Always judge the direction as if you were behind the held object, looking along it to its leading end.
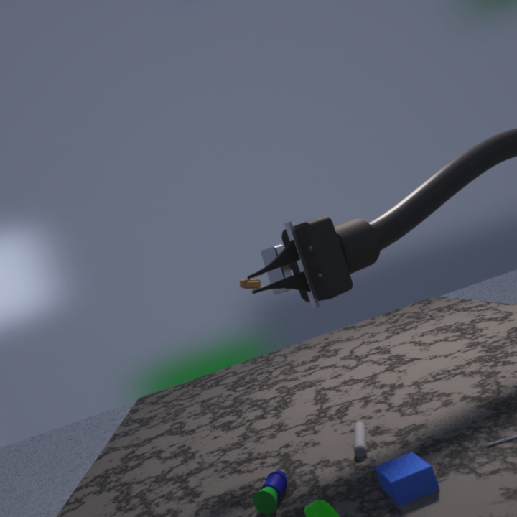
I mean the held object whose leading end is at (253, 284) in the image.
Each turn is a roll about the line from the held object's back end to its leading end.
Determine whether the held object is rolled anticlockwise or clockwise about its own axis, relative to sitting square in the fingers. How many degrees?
17.9° anticlockwise
